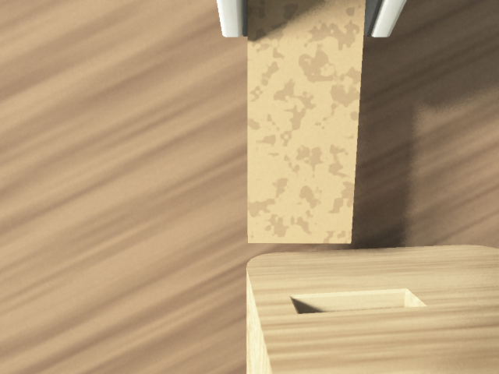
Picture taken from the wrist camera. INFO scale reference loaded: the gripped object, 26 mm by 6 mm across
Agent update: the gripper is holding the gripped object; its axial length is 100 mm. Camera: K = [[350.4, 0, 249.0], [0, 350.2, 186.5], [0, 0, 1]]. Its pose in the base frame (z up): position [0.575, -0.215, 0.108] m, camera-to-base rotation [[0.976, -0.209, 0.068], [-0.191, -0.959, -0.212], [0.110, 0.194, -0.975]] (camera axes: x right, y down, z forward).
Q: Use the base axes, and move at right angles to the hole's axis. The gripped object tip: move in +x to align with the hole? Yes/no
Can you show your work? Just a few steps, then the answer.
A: Move right ≈ 14.0 mm, along [0.93, -0.18, 0.33]
Move away from the camera ≈ -14.4 mm, along [0.32, -0.06, -0.94]
x: 14.0 × 0.93 + -14.4 × 0.32 = 8.4 mm
So: Yes
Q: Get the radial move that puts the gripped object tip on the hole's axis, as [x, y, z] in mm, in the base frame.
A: [8.4, -1.6, 18.2]
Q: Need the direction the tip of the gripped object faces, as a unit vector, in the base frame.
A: [-0.19, -0.98, 0.00]
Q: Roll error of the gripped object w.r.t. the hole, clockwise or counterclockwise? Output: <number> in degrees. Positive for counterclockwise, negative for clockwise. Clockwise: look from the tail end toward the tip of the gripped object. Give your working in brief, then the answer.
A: Across its tip, its midline runs from x=247, y=239 to x=347, y=239
Matched to the hole, that would run from x=248, y=241 to x=345, y=238
So it's rolled about 6° clockwise
So: -6
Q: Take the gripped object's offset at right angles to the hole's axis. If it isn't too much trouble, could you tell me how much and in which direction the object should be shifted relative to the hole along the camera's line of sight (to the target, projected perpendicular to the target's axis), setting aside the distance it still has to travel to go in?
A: 14.4 mm toward the camera
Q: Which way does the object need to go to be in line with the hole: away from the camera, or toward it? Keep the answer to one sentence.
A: It needs to go toward the camera.
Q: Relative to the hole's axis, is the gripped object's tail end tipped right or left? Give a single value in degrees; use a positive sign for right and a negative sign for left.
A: 0
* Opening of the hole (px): x=355, y=300
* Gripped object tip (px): x=297, y=239
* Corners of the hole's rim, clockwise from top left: x=292, y=296, x=405, y=289, x=422, y=304, x=299, y=312
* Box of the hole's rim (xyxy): [292, 289, 422, 312]
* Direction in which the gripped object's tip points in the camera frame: [0.00, 0.98, 0.20]
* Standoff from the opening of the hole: 7.6 mm
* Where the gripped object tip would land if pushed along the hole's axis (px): x=296, y=267
